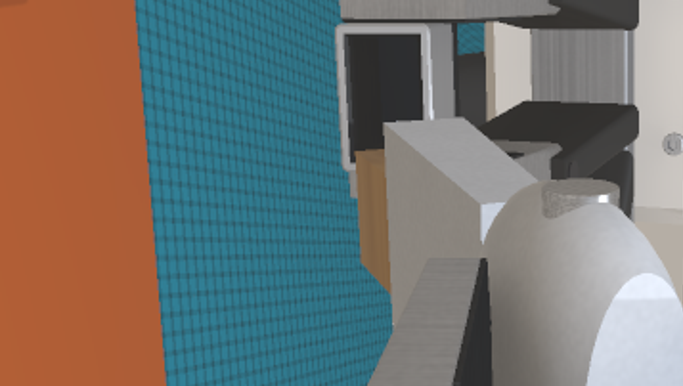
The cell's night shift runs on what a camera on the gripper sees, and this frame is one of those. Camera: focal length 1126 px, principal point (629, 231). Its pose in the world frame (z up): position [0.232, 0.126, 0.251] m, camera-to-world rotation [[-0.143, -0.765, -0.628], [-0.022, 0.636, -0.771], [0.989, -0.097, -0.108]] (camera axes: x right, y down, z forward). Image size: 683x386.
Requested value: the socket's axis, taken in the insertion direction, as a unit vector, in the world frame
[-0.45, -0.89, -0.09]
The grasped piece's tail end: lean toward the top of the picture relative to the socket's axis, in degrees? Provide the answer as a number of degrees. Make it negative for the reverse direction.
-3
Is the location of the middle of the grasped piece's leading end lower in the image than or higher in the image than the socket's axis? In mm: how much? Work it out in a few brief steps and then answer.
Tip at (386, 203), socket at (384, 99)
Gap along the axis ≈ 3.7 mm
Pushed straight in, it lands at (390, 199)
Its miss has a component of 99.8 px toward the bottom of the picture
Scale that way ≈ 6.46 px/mm
Offset = 99.8 / 6.46 = 15.4 mm
Answer: lower, 15.4 mm
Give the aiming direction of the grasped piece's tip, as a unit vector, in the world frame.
[-0.29, -0.81, -0.51]
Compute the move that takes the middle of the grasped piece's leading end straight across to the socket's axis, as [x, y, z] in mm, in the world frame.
[13.6, -7.1, 1.6]
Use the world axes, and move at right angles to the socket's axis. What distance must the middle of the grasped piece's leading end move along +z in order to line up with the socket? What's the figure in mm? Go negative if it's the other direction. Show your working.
Move right ≈ -0.3 mm, along [-0.15, -0.03, 0.99]
Move toward the bottom of the picture ≈ -15.4 mm, along [-0.88, 0.46, -0.12]
z: -0.3 × 0.99 + -15.4 × -0.12 = 1.6 mm
Answer: 1.6
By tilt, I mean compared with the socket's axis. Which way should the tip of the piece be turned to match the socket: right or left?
Right
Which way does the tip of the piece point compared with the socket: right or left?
Left
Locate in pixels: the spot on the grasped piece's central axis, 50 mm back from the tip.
(501, 300)
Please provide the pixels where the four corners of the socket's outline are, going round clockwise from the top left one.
(347, 37), (416, 37), (421, 159), (353, 159)
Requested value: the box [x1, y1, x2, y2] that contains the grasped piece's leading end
[355, 148, 415, 258]
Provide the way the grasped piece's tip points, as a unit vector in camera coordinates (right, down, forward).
[-0.45, -0.24, 0.86]
